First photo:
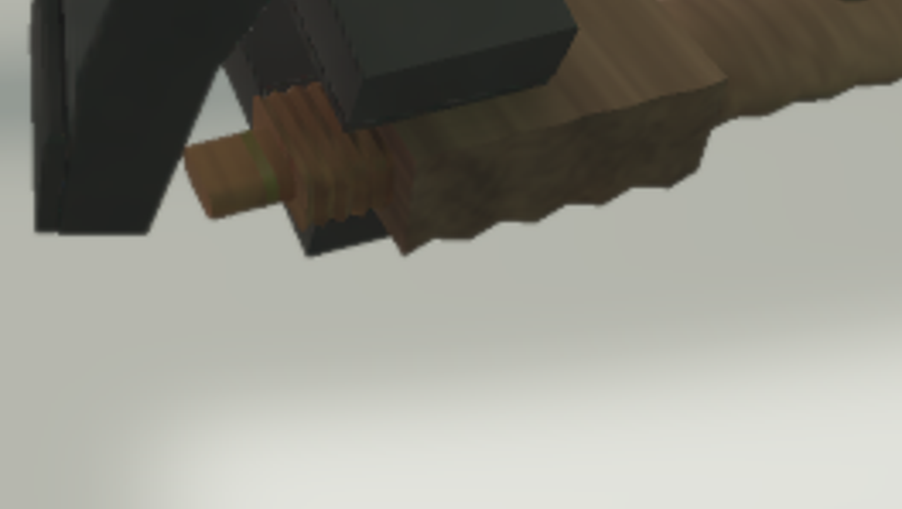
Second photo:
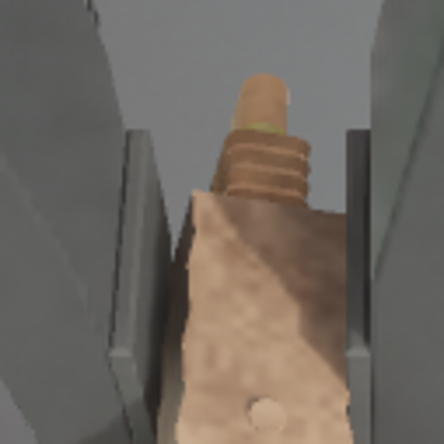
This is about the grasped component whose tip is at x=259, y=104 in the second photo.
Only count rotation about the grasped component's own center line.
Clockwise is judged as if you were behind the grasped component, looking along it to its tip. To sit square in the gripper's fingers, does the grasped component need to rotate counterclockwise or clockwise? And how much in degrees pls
Counterclockwise, 15 deg
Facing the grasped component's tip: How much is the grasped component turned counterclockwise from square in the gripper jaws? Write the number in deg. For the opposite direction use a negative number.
15
